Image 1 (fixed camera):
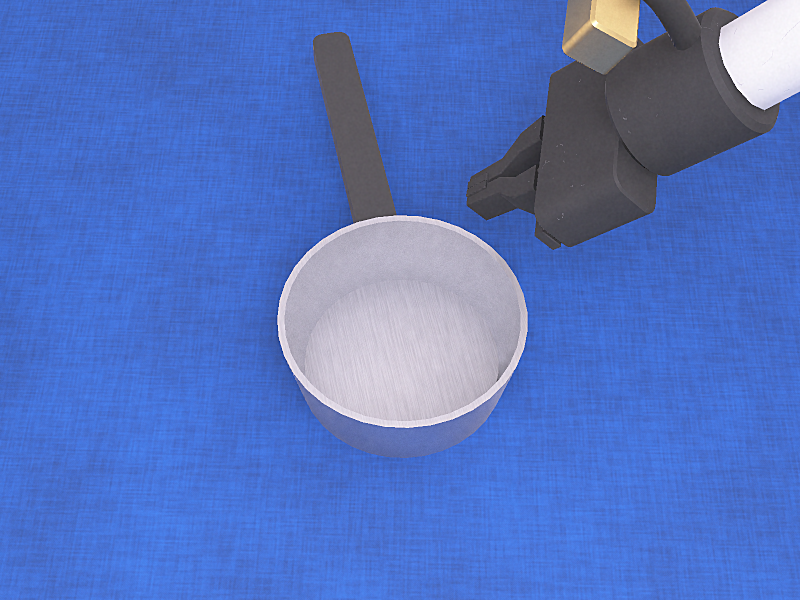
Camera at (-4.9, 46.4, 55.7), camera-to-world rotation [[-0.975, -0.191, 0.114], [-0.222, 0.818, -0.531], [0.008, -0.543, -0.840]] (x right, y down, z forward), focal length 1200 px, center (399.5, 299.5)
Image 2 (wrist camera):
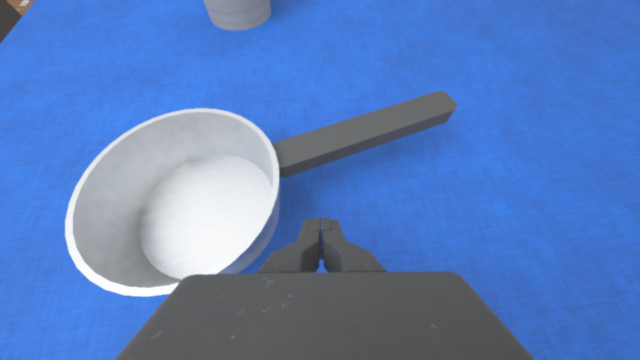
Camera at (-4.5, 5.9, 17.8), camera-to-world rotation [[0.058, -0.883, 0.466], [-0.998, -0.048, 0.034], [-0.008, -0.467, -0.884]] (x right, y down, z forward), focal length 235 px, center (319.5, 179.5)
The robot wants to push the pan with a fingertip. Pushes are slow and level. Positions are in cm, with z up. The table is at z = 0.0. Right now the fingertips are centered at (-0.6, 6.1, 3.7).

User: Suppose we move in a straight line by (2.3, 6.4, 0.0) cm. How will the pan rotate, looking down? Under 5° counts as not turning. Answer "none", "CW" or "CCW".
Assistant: none

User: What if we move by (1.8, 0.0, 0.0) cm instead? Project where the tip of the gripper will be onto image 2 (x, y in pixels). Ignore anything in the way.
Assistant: (322, 205)

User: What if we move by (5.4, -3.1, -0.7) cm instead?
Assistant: (367, 163)

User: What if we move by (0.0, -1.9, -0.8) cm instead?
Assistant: (351, 237)
